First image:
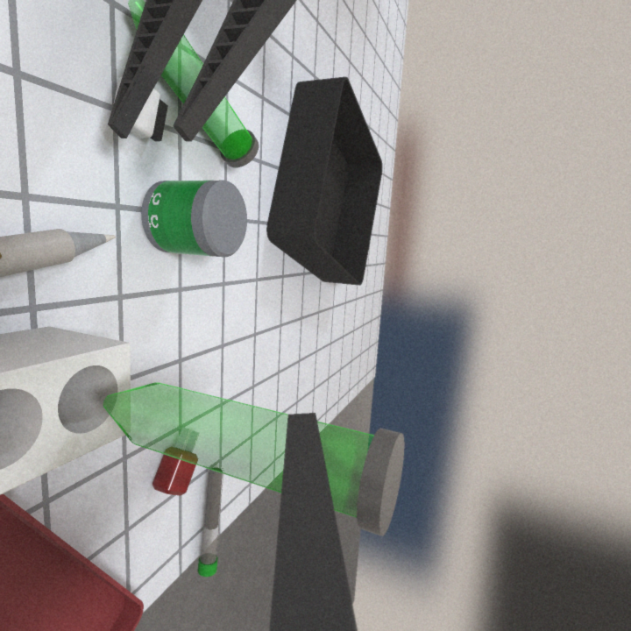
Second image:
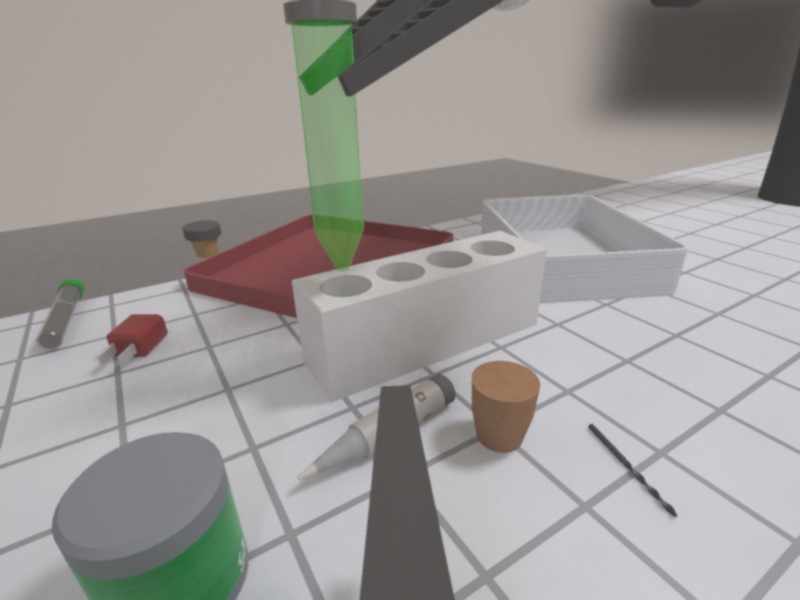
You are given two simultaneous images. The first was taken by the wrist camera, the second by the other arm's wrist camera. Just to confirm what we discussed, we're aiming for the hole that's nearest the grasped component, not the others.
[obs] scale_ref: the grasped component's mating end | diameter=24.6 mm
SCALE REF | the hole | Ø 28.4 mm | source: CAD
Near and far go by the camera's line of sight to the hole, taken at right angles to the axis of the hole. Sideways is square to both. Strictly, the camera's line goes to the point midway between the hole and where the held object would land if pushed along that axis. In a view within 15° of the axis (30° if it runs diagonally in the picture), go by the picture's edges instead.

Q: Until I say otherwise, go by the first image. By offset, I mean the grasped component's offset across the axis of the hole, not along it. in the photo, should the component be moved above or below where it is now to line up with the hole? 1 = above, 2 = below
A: 2

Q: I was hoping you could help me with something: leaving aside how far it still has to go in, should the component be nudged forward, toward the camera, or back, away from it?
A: forward
